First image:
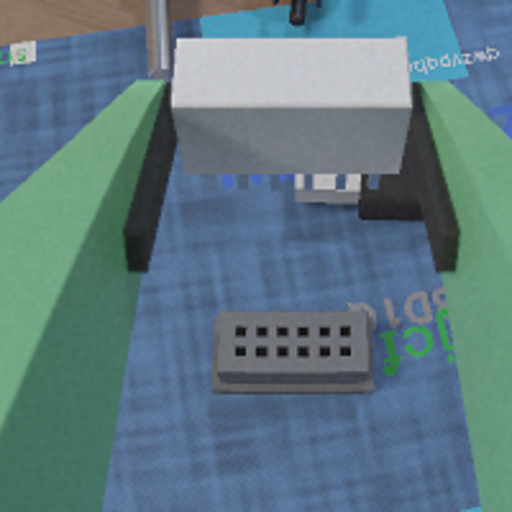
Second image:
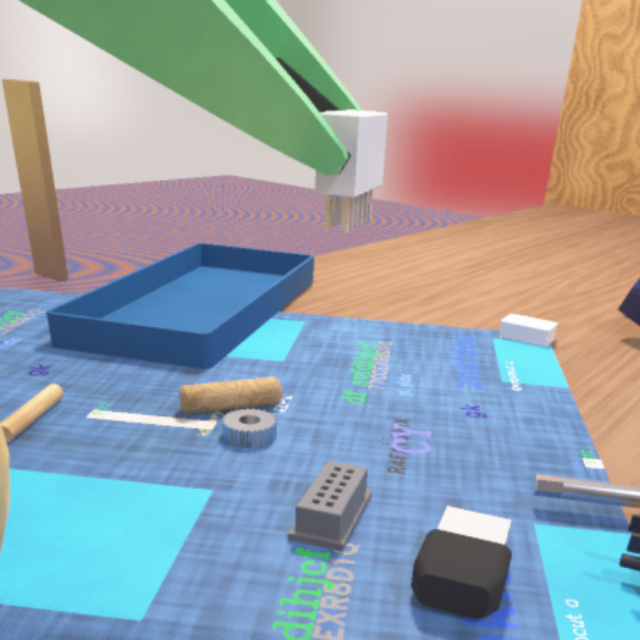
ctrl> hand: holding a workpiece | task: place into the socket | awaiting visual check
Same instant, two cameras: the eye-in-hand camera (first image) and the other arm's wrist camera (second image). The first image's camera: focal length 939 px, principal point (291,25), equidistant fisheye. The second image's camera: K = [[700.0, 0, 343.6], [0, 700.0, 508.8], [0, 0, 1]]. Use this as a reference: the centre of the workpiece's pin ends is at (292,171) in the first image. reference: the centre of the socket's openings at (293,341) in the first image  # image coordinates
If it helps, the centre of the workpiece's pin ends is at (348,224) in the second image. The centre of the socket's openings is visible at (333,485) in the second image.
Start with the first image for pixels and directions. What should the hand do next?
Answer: It's lined up and straight, so guide it straight in.
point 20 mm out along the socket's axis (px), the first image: (293,314)
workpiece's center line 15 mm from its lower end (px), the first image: (291,123)
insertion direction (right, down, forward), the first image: [0.00, 0.60, 0.80]
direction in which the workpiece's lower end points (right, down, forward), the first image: [0.00, 0.60, 0.80]
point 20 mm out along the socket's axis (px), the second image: (336,435)
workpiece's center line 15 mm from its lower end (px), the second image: (351,167)
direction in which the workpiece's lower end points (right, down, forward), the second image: [-0.06, 0.85, 0.52]
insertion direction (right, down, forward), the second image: [-0.05, 0.85, 0.52]
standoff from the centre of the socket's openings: 88.9 mm
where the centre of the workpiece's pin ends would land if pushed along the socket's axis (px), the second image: (334,485)
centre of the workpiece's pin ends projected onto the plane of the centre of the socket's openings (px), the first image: (291,340)
